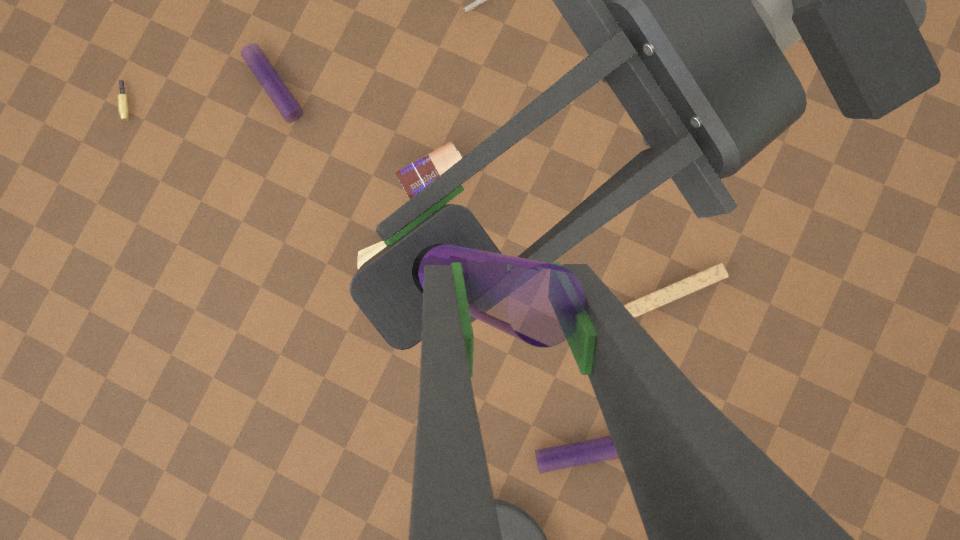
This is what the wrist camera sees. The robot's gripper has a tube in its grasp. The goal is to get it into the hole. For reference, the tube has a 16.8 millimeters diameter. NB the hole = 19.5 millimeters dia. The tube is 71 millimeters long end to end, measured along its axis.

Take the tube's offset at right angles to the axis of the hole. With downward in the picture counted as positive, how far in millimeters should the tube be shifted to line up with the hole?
+3.1 mm

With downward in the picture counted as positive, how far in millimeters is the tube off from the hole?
-3.1 mm

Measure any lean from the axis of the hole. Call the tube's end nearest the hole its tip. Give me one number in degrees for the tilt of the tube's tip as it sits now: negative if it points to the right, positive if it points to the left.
+13°

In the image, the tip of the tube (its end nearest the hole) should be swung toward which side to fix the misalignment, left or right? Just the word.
right

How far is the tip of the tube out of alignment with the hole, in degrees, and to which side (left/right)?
13 degrees, left
